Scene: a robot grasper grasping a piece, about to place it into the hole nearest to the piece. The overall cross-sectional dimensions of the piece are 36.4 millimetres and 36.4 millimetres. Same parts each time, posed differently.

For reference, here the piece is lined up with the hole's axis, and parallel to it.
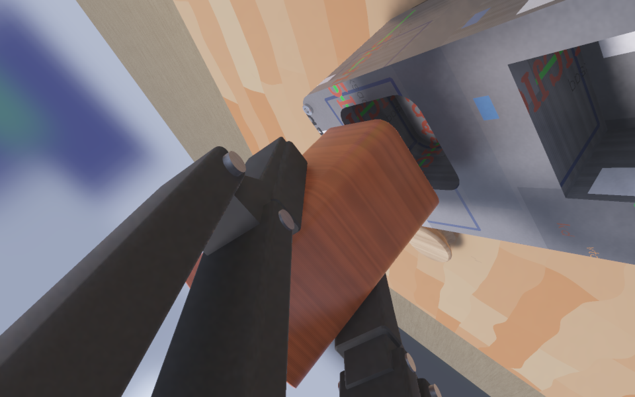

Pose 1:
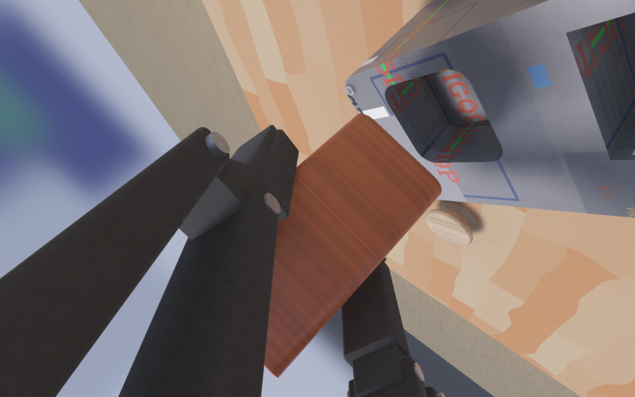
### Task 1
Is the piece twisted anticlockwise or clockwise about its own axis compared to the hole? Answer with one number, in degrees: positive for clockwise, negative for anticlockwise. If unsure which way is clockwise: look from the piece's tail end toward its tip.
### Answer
-29
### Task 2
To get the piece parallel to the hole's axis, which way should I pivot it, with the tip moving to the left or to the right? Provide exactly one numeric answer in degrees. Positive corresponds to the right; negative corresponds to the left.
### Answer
-3
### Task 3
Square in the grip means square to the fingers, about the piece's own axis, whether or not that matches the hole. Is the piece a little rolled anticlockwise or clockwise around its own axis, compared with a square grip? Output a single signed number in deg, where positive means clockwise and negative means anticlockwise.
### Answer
-29
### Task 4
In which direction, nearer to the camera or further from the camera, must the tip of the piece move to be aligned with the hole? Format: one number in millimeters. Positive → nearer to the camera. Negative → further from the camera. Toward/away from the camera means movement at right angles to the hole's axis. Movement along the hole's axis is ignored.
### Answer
-1
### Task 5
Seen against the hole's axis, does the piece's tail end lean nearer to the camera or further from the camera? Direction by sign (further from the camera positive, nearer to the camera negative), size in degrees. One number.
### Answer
-2
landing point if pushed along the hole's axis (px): [432, 114]
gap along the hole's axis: 31 mm
